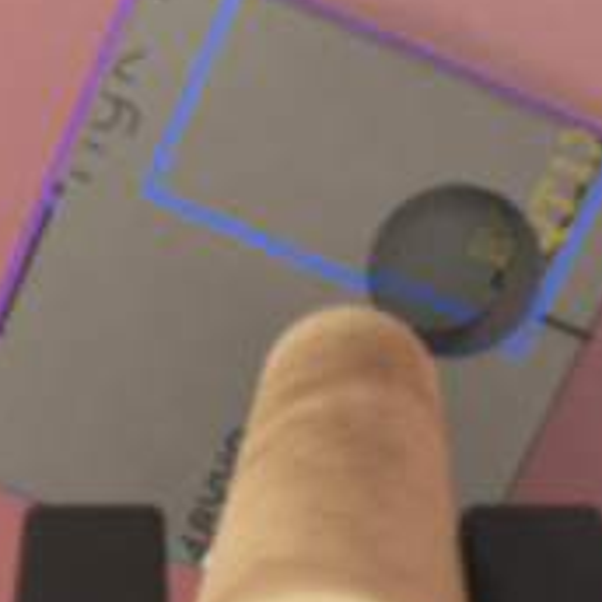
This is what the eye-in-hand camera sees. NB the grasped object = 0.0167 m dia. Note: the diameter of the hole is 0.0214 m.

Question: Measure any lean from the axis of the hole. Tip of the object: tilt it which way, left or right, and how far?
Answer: 8° to the left

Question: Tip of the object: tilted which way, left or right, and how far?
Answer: 8° to the right

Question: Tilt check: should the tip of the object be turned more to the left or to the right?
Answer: left

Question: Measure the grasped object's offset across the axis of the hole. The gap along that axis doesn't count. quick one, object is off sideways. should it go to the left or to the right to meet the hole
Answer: to the right

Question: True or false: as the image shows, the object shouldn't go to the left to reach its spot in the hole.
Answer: True

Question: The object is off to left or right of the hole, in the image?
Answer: Left

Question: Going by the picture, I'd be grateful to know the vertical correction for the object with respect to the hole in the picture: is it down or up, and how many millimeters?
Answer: Up, 3.4 mm

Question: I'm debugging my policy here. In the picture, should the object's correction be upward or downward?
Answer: Upward

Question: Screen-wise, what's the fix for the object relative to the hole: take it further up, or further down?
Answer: Take it further up on the screen.
